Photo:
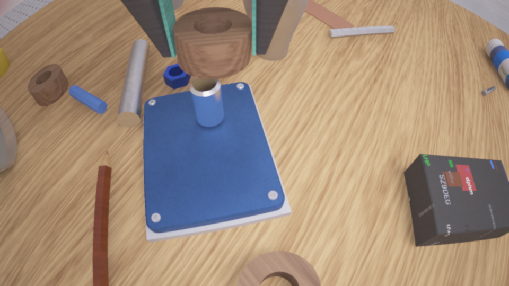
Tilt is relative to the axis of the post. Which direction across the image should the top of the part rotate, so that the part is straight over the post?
Left

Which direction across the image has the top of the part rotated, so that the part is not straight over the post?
Right

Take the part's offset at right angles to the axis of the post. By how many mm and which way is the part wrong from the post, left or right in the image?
5.8 mm right
